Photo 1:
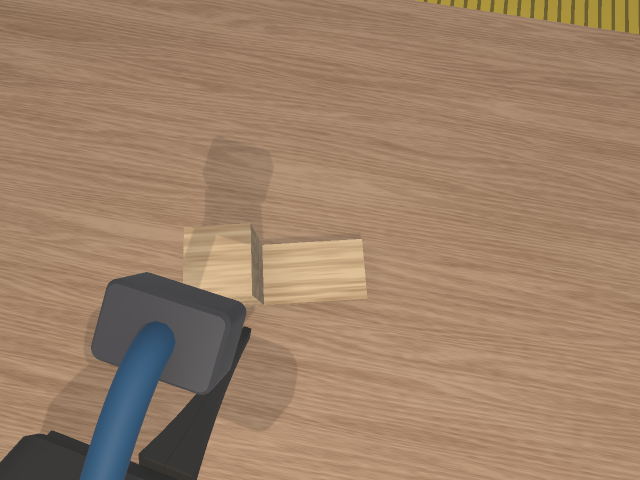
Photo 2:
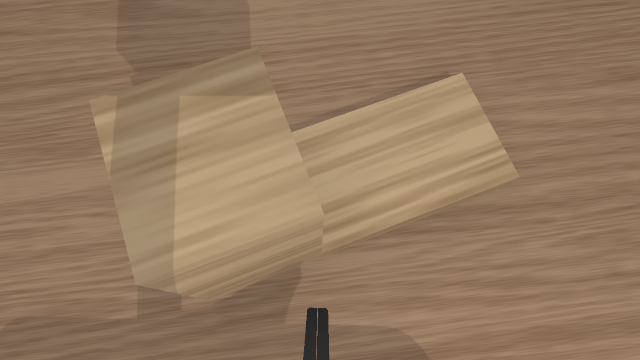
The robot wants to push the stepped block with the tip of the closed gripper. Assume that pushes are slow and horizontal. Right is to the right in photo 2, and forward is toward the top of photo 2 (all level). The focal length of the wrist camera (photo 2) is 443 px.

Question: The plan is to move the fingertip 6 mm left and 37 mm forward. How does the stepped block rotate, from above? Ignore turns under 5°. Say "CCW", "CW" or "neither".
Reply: CCW
